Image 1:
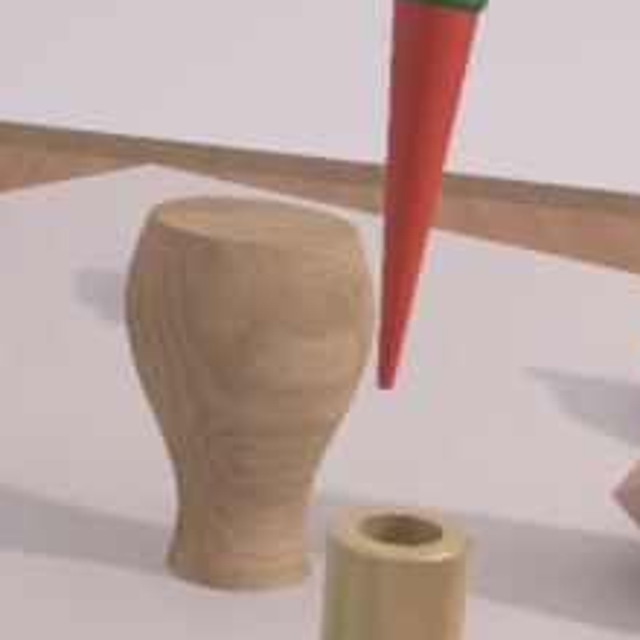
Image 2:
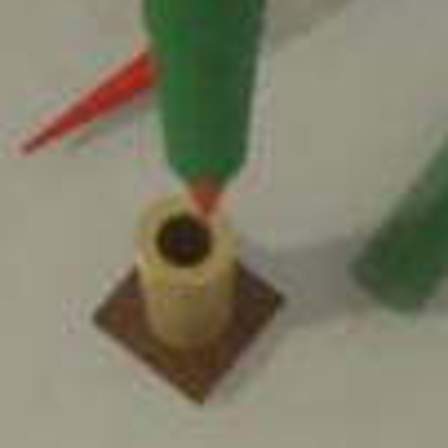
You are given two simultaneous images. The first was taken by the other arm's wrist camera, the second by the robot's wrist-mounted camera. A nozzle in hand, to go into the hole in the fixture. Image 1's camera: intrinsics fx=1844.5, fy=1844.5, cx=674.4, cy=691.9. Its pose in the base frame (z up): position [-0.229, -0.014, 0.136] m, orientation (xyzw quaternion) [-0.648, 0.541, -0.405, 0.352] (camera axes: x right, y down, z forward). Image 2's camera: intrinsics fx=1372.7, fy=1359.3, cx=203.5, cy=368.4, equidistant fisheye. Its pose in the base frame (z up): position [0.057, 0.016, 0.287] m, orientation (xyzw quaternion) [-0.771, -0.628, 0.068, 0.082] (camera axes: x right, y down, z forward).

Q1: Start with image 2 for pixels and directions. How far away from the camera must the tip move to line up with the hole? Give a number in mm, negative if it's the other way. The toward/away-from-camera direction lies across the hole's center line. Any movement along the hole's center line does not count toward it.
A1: 0.5
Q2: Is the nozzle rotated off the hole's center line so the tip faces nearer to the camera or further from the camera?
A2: further
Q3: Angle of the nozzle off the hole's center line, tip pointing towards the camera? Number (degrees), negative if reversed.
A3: -8
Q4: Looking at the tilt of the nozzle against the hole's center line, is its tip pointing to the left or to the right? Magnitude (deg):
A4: 0°
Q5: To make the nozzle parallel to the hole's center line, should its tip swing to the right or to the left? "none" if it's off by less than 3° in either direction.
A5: none
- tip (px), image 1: (384,388)
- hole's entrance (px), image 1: (400,529)
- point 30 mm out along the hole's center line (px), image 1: (421,290)
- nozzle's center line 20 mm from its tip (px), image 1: (407,220)
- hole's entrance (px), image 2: (185,240)
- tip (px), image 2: (206,211)
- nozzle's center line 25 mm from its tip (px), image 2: (206,179)
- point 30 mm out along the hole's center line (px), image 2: (182,183)
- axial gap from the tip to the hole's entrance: 17.3 mm
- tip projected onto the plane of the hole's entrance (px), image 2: (206,242)
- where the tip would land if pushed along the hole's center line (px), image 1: (374,521)
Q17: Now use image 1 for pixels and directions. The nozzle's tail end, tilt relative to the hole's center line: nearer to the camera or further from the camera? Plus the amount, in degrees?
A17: 7° further
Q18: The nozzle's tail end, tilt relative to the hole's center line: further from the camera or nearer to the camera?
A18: further
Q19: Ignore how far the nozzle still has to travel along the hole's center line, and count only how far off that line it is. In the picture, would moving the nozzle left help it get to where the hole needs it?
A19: No
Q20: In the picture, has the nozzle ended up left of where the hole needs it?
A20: Yes
